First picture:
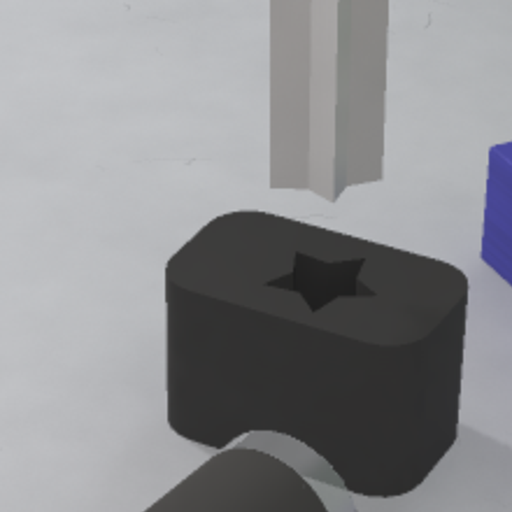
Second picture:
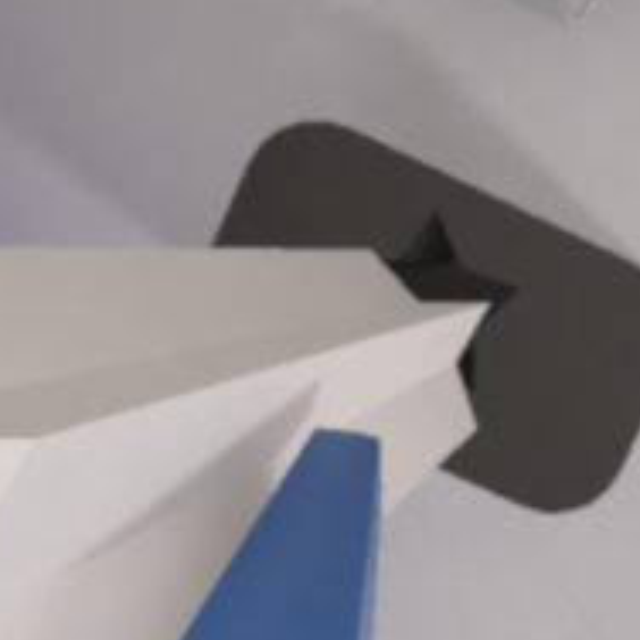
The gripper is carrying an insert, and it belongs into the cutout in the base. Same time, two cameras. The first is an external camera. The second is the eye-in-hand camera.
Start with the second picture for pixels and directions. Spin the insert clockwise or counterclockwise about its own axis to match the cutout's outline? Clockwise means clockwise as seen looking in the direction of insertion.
clockwise
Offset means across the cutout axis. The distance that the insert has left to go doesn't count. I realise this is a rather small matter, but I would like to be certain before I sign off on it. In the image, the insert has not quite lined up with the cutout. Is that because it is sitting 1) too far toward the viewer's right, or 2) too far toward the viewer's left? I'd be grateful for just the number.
1
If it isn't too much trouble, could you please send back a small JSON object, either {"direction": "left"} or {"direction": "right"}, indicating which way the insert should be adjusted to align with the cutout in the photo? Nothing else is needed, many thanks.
{"direction": "left"}
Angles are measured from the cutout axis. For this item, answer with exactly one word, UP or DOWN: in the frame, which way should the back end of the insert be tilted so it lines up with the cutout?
UP
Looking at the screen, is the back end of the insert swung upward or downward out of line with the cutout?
downward
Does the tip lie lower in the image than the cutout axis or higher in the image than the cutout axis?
lower
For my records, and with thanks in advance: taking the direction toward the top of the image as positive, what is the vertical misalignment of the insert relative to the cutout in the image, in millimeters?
-6.5 mm
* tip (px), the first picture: (323, 175)
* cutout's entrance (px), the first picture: (323, 280)
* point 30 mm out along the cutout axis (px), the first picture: (326, 175)
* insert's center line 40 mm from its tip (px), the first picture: (325, 25)
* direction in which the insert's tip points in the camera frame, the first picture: [0.02, 0.79, 0.61]
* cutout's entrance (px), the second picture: (425, 306)
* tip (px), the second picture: (394, 356)
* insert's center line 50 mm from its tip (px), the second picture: (282, 400)
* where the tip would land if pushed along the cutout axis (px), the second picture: (433, 347)
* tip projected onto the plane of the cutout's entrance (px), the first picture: (319, 266)
